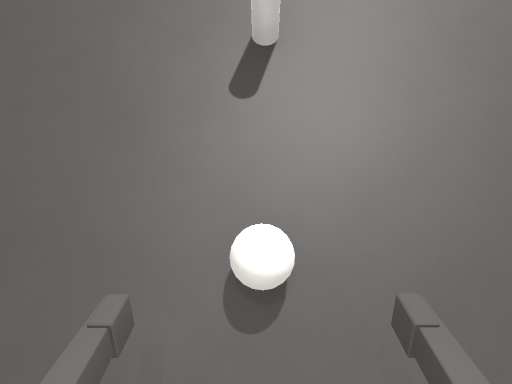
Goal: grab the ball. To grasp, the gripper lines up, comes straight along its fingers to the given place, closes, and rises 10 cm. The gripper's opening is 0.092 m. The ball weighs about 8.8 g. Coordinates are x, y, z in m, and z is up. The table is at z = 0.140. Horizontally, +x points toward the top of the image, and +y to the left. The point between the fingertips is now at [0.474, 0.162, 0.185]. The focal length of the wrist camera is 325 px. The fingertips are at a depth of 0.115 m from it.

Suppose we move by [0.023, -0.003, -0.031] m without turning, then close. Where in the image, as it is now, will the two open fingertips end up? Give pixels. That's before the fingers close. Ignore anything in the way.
[169, 263] and [365, 262]

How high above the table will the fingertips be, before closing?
0.014 m

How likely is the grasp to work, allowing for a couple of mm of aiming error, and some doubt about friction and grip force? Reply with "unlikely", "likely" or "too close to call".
likely

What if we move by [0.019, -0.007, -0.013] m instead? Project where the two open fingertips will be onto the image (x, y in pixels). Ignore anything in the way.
[166, 263] and [389, 262]

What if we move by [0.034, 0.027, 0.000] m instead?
[79, 219] and [310, 218]

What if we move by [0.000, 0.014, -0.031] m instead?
[127, 315] and [335, 314]

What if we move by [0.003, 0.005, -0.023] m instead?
[141, 307] and [359, 307]

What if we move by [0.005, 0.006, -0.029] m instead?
[145, 303] and [353, 302]
